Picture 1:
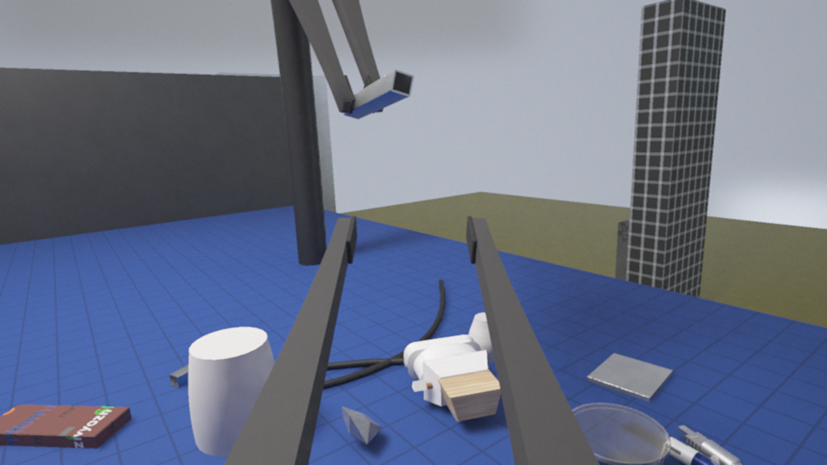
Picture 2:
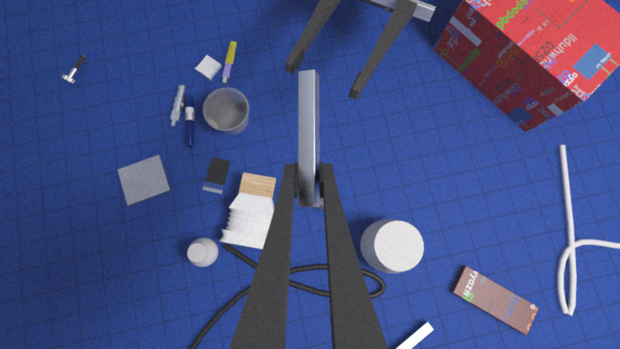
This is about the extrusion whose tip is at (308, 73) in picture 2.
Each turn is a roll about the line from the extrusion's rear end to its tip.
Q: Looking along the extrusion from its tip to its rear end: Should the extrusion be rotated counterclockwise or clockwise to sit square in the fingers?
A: Counterclockwise

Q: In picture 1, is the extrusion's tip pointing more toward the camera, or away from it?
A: Toward
